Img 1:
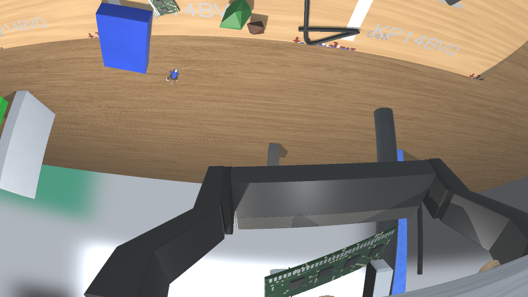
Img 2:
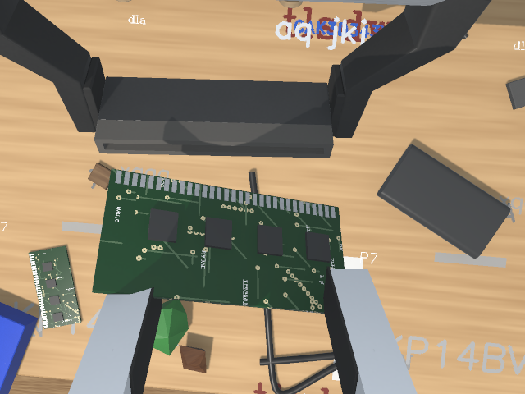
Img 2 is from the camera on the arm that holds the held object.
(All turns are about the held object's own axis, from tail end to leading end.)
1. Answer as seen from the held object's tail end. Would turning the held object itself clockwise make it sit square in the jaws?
No

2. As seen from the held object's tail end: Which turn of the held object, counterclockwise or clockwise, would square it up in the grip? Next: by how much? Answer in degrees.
18 deg counterclockwise

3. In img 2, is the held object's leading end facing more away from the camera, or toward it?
Away
